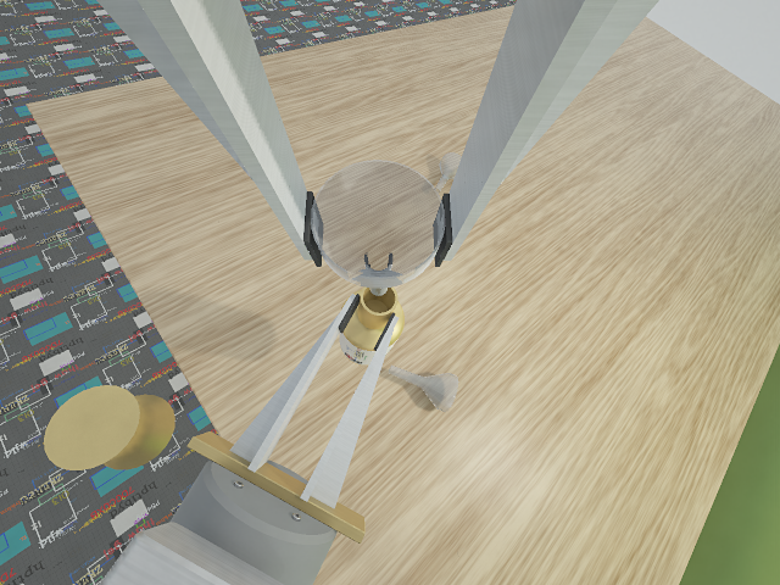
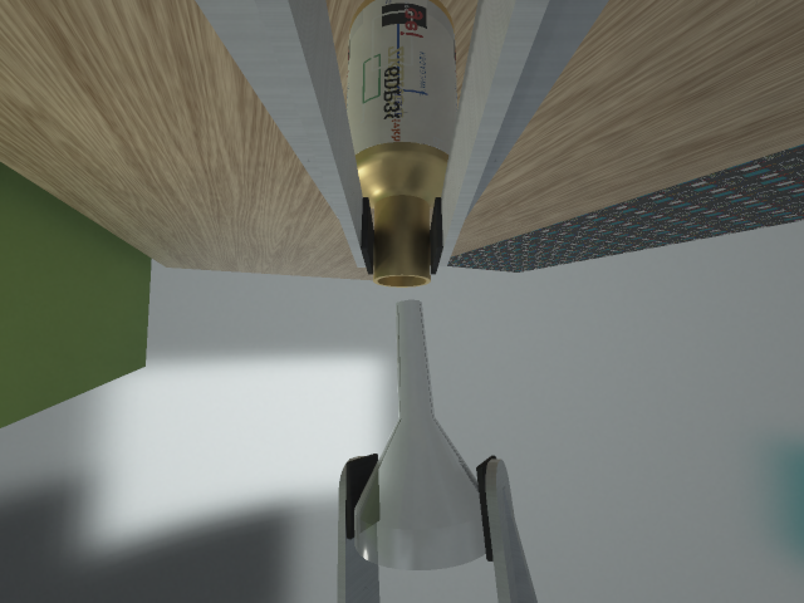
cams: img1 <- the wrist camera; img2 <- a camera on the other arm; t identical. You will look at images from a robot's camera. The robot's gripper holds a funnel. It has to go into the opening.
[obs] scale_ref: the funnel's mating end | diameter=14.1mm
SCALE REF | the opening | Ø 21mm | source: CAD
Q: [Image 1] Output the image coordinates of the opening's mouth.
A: (379,297)

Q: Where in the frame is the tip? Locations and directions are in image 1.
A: (378,287)

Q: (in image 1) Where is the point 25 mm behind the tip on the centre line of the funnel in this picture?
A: (378,273)

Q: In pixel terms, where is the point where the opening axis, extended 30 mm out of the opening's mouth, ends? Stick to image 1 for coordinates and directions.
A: (385,278)

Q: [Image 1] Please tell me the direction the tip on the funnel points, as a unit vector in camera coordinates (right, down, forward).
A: [-0.03, 0.29, 0.96]

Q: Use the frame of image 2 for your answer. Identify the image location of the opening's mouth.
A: (402,281)

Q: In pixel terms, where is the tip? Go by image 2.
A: (408,303)

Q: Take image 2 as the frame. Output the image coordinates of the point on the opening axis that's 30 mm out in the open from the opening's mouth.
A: (402,352)

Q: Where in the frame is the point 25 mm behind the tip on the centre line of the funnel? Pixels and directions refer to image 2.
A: (412,362)

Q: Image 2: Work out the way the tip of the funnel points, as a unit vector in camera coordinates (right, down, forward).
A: [-0.06, -0.96, 0.29]

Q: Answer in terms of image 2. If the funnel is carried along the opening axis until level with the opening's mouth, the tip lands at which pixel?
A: (408,282)

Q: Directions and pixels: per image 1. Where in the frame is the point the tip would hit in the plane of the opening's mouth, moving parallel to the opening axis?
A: (377,292)

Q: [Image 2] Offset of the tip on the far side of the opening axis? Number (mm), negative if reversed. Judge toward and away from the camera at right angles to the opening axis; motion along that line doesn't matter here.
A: 2.3

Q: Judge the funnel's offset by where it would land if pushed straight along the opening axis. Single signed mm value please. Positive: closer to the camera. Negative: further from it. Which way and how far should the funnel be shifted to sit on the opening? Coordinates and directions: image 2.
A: 2.3

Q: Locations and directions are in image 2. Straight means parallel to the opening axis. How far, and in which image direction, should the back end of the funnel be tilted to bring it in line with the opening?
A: 4° to the left

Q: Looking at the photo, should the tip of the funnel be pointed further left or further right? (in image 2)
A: It should be pointed further right.

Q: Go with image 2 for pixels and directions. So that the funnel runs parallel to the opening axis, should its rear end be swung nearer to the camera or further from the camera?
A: further

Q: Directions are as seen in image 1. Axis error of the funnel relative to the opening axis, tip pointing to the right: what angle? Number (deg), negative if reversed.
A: 5

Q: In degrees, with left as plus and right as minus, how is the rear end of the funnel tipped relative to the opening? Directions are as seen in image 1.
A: +5°
